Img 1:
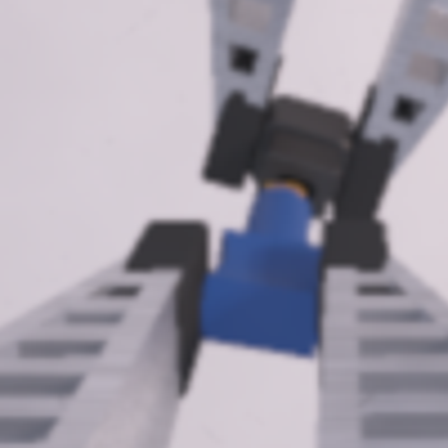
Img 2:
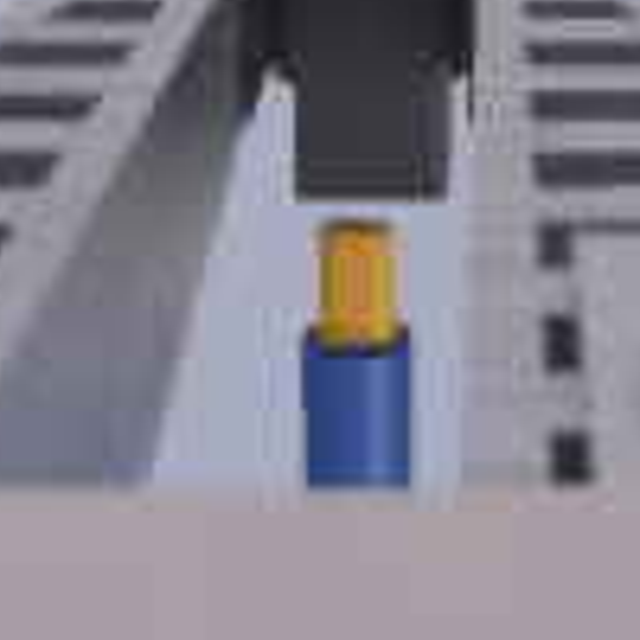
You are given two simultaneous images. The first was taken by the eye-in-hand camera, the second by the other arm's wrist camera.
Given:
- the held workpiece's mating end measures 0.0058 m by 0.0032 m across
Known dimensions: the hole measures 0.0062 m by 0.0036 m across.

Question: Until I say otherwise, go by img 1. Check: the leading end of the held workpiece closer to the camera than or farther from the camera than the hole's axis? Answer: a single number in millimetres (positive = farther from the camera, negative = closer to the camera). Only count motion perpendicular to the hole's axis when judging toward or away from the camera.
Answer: 0
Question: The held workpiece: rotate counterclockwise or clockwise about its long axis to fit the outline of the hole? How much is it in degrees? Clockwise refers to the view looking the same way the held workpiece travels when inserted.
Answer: Unclear from this view: somewhere between 19° clockwise and 10° counterclockwise. I'd look again from closer, or from another side.
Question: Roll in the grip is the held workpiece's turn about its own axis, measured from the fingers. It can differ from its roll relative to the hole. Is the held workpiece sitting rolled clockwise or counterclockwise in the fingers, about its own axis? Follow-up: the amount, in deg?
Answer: Unclear from this view: probably between 35° clockwise and 6° clockwise. I'd look again from closer, or from another side.
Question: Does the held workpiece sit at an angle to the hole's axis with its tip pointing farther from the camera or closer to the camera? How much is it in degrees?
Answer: farther, 6°
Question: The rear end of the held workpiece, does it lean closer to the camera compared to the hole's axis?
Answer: yes
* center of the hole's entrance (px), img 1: (295, 188)
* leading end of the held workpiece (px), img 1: (283, 194)
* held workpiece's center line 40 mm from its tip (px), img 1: (263, 306)
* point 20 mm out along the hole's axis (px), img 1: (283, 249)
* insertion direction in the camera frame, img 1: [0.02, -0.35, 0.94]
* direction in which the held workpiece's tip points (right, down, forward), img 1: [-0.01, -0.25, 0.97]
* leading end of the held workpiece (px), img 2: (356, 226)
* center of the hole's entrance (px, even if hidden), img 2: (375, 179)
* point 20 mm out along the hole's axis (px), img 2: (379, 418)
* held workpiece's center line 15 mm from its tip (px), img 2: (357, 417)
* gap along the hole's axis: 4 mm
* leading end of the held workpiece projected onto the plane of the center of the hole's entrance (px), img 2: (355, 180)
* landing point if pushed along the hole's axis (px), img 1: (285, 184)
